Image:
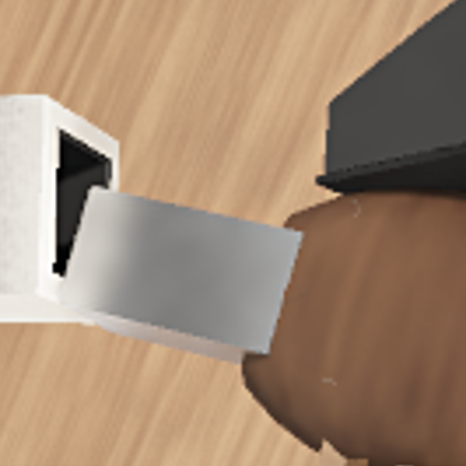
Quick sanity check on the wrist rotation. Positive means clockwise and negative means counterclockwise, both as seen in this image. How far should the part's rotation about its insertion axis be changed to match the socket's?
-6°
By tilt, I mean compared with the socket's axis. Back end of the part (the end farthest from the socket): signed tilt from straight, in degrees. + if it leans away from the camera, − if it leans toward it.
-7°
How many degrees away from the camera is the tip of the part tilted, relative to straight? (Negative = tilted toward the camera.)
7°
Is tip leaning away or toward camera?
away
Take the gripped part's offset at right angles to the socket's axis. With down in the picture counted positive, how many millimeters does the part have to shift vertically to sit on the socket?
-4.0 mm
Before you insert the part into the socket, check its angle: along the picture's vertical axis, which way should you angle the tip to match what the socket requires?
Down
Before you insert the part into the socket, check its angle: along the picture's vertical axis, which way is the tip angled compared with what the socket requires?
Up
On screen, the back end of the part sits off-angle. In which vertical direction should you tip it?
Up
